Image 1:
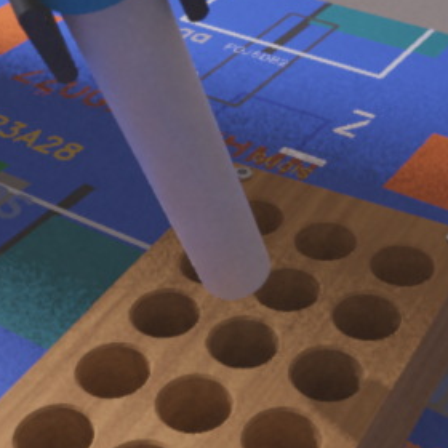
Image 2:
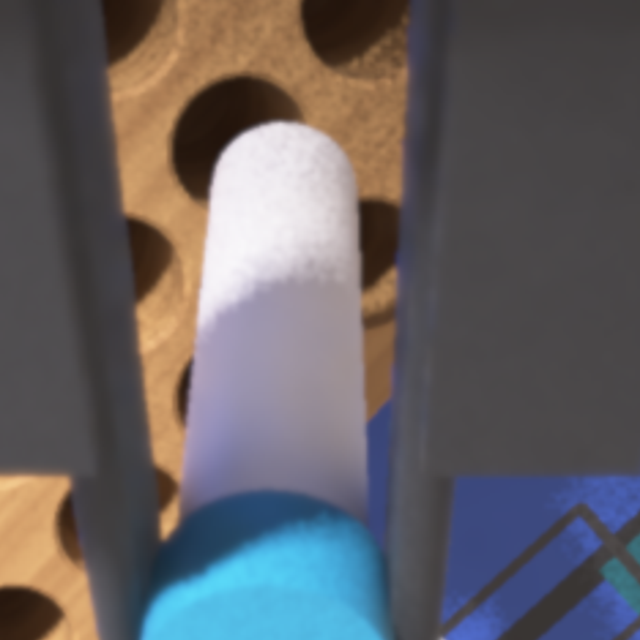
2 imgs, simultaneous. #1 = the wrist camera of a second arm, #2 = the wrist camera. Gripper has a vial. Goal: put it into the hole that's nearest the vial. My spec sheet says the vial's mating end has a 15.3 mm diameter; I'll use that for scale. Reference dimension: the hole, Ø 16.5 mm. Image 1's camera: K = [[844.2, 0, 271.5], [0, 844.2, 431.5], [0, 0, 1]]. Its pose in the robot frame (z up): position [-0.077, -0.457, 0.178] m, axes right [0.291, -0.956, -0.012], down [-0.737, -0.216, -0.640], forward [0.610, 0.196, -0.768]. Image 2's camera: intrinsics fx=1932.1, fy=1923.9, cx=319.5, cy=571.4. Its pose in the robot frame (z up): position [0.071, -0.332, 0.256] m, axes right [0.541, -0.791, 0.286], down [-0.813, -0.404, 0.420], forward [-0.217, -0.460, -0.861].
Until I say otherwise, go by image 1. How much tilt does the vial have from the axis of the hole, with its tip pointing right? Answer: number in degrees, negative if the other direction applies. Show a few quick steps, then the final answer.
Tip at (237, 272)
50 mm back along its center line: (155, 94)
If it were straight, that would be at (224, 41)
The difference has a component of 70.0 px left
At about 6.01 px/mm, that's 70.0 / 6.01 = 11.6 mm
Its tail end leans asin(11.6 / 50) = 13° that way, so its tip points right
Answer: +13

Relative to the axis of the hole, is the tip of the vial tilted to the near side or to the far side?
far side

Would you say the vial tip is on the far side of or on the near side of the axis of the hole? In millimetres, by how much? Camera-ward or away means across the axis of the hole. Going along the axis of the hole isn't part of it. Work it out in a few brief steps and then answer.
Image 1: tip at (237, 272), hole at (244, 341)
Image 2: tip at (284, 187), hole at (242, 149)
Let g be the gap along the axis, d the offset away from image 1's camera, and s the offset to the right in image 1
s ≈ -0.7 mm
In image 1 it looks 14.8 mm out along the axis: 0.72 g + 0.69 d = 14.8
In image 2 it looks -0.1 mm across the axis (down is positive): -0.86 d - 0.51 s = -0.1
Solving: g = 20.0 mm, d = 0.5 mm
Answer: 0.5 mm to the far side
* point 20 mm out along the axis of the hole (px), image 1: (240, 274)
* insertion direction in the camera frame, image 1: [0.01, 0.64, 0.77]
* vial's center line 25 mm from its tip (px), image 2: (281, 295)
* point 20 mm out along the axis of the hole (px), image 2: (289, 192)
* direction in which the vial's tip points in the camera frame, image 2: [0.00, -0.58, 0.81]
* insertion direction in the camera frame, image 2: [-0.29, -0.42, 0.86]
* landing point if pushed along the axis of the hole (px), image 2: (237, 144)
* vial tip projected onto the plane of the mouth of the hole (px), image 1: (240, 340)

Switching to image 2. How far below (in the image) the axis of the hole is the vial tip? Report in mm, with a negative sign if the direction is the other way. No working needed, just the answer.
-0.7

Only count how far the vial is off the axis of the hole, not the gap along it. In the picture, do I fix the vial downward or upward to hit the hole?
Fix it downward in the picture.

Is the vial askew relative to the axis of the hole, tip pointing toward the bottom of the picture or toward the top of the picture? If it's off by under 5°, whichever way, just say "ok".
up
